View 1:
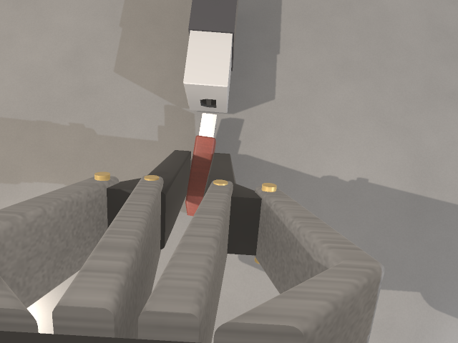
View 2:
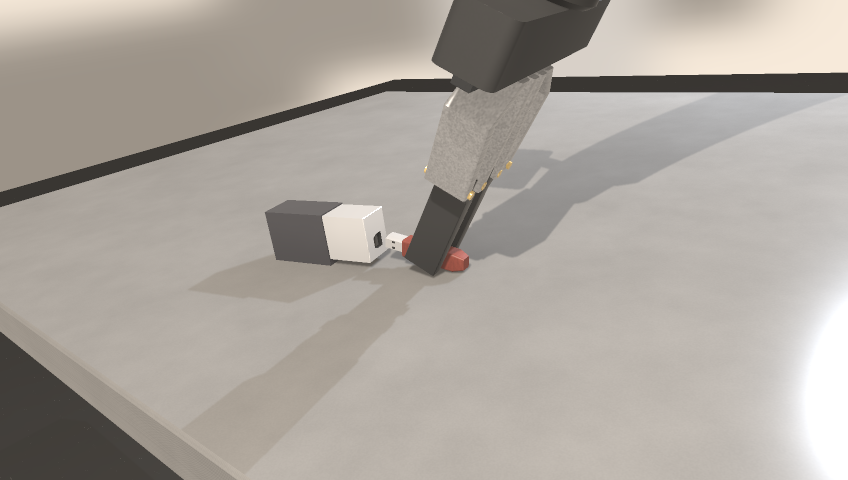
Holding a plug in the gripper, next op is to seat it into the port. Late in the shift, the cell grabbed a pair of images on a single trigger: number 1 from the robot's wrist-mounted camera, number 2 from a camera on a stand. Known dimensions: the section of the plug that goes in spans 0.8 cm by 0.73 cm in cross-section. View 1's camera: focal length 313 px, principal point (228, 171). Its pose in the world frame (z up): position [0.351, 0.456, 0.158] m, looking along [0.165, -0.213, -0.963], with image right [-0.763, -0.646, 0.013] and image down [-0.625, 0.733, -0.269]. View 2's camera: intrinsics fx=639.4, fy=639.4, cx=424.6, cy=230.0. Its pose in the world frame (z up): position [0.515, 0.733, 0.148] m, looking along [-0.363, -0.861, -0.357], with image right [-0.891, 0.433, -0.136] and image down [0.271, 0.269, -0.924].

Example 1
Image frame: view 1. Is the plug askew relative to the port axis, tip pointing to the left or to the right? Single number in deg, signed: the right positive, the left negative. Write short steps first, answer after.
Tip at (210, 115)
30 mm back along its center line: (200, 174)
If it were straight, that would be at (204, 172)
The difference has a component of 3.0 px to the left
At about 2.06 px/mm, that's 3.0 / 2.06 = 1.5 mm
Its tail end leans asin(1.5 / 30) = 3° that way, so its tip points to the right
Answer: 3
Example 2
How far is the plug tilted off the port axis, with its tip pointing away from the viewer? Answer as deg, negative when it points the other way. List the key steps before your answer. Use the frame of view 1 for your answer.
If it were straight, the plug would be seen about 65° from end-on
It's seen about 75° from end-on
Its tail end leans 75 - 65 = 10° away from the viewer, so its tip points toward the viewer
Answer: -10
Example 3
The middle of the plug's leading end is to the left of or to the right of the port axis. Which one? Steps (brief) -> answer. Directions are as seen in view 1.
Tip at (210, 115), port at (208, 103)
Gap along the axis ≈ 6.6 mm
Pushed straight in, it lands at (211, 103)
Its miss has a component of 3.0 px to the right
Scale that way ≈ 1.97 px/mm
Offset = 3.0 / 1.97 = 1.5 mm
Answer: right
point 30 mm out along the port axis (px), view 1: (202, 159)
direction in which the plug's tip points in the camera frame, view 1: [0.15, -0.98, 0.10]
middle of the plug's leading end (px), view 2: (388, 240)
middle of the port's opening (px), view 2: (377, 240)
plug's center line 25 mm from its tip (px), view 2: (425, 251)
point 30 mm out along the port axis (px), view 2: (422, 243)
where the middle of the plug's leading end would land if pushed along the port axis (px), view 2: (379, 239)
